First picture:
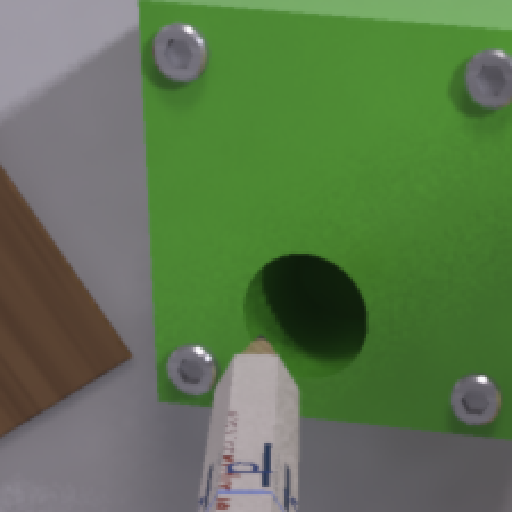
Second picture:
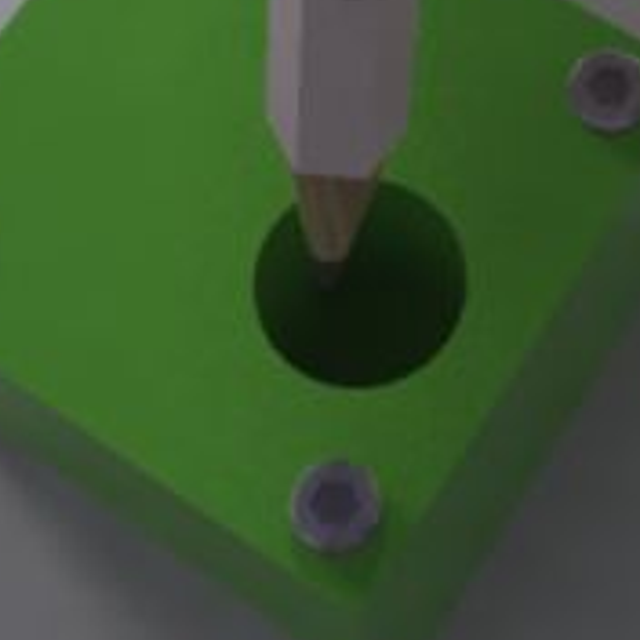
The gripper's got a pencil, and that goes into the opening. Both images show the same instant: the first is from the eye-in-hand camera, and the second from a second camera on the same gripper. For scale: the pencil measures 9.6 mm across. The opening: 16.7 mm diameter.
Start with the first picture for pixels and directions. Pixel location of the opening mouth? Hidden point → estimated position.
(305, 317)
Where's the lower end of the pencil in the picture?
(261, 338)
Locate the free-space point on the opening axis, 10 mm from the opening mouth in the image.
(285, 340)
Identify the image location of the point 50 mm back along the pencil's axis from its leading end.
(249, 488)
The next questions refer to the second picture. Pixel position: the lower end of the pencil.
(327, 280)
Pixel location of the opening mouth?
(360, 281)
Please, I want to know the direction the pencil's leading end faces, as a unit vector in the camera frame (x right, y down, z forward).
[-0.05, 0.71, 0.70]
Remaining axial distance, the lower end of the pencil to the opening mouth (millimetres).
9.2 mm
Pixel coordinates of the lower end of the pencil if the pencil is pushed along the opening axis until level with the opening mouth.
(339, 319)
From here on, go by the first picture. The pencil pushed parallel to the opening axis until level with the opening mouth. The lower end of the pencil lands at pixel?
(280, 317)
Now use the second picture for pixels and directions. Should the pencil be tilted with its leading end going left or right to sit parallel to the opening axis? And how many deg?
Right, 10.2 degrees
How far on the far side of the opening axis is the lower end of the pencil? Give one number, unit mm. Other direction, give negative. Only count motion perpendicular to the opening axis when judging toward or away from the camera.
-2.4
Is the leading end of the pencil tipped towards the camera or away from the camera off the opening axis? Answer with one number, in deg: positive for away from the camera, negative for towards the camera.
-10.6
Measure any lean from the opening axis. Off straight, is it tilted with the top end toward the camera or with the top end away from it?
Top away
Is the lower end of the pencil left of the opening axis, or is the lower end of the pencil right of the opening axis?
Left
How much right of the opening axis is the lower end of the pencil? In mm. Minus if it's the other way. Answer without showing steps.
-2.3
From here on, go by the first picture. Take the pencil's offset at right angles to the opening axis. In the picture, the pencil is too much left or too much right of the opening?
Too much left
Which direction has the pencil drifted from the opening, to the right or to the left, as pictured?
It has drifted to the left.
